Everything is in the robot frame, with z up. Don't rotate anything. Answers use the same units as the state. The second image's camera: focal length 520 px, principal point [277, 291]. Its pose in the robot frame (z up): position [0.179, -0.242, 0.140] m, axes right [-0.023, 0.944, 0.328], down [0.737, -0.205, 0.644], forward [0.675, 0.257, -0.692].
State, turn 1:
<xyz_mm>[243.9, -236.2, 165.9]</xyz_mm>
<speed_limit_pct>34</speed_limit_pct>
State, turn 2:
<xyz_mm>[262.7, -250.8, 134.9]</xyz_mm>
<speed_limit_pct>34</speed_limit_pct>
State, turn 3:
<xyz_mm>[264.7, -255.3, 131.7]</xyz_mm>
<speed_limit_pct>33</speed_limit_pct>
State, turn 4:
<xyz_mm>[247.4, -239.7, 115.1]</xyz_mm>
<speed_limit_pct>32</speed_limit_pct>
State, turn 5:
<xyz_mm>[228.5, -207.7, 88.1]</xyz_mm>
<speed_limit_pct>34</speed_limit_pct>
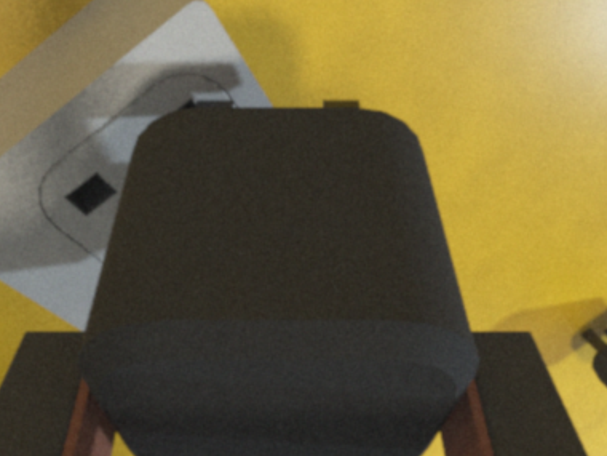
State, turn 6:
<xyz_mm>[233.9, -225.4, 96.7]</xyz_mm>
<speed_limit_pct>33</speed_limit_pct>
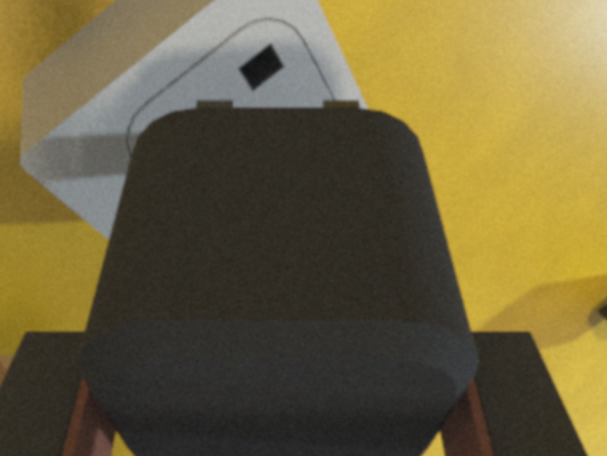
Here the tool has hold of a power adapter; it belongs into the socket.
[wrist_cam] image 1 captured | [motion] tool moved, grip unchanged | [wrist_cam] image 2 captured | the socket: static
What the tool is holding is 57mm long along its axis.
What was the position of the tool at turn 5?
[228.5, -207.7, 88.1]
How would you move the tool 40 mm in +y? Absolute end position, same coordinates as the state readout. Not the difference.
[233.9, -185.4, 96.7]
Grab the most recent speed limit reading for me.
33%
